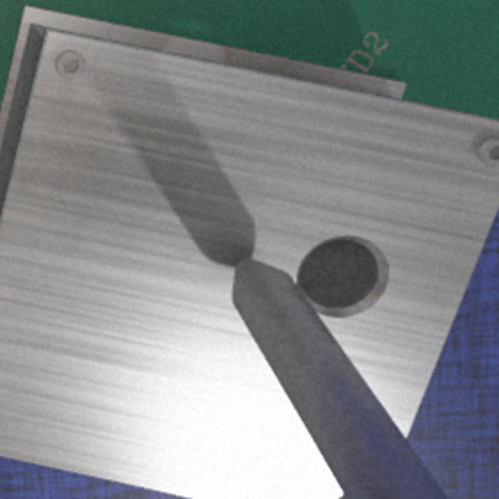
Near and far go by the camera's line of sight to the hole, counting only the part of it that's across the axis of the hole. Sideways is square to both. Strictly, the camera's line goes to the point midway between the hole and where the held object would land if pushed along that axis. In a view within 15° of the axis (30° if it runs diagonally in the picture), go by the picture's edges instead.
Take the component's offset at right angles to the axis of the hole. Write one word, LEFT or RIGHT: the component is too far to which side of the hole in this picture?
LEFT
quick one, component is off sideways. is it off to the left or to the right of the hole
to the left
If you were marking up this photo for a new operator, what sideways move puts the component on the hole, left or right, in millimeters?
Right, 11 mm
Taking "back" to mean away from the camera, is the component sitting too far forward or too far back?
too far forward
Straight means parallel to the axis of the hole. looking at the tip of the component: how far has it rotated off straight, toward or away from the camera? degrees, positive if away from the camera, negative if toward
-13°
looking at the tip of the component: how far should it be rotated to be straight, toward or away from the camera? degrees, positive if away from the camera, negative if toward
+13°
